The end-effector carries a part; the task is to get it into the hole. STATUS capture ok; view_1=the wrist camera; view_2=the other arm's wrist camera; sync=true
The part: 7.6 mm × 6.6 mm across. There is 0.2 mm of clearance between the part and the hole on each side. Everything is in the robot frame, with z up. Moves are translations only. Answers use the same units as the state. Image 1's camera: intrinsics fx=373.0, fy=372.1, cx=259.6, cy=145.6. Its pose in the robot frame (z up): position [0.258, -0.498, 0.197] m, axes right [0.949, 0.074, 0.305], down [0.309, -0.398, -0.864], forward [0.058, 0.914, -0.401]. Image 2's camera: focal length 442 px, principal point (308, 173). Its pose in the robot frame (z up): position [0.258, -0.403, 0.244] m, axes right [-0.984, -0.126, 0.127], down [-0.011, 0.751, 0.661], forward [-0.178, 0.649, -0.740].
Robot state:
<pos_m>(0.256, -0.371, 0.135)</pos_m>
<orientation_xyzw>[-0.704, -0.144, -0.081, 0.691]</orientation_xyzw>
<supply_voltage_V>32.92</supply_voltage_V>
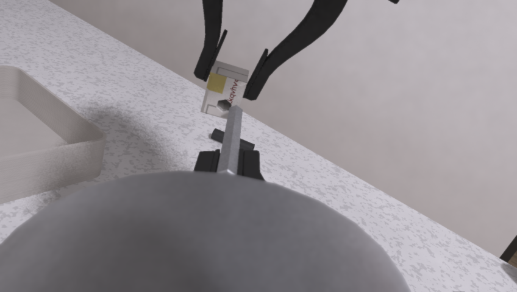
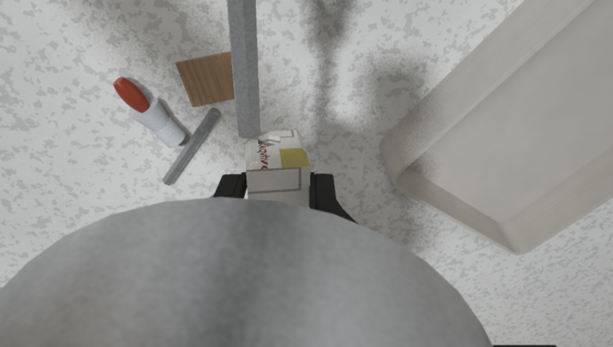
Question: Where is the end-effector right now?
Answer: (0.256, -0.371, 0.135)
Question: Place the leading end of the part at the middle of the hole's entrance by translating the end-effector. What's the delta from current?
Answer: (-0.006, 0.003, 0.000)
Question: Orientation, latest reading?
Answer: [-0.704, -0.144, -0.081, 0.691]
